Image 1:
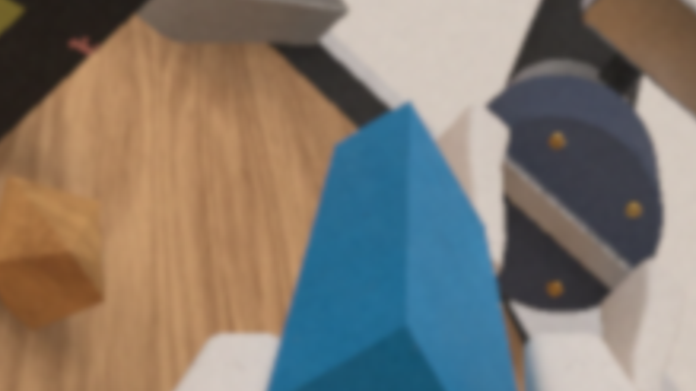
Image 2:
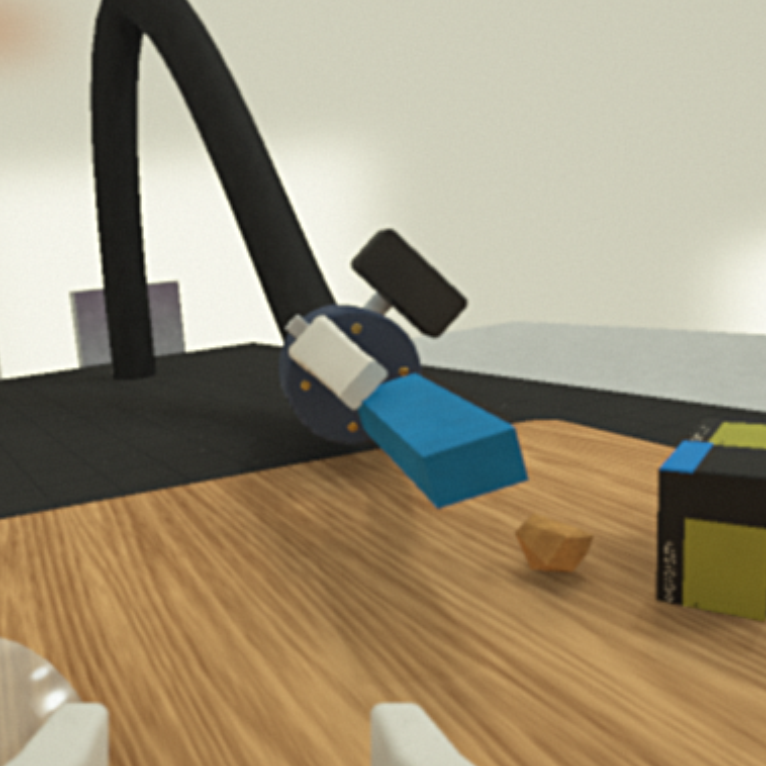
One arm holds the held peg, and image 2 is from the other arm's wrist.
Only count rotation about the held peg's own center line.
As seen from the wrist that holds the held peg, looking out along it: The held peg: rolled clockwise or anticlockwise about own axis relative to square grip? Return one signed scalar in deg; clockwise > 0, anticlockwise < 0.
-31
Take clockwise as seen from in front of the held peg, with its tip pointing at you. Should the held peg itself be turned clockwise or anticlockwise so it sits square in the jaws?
Anticlockwise
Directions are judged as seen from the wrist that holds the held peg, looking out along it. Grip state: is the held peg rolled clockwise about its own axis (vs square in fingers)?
No
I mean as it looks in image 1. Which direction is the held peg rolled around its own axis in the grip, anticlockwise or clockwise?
Anticlockwise
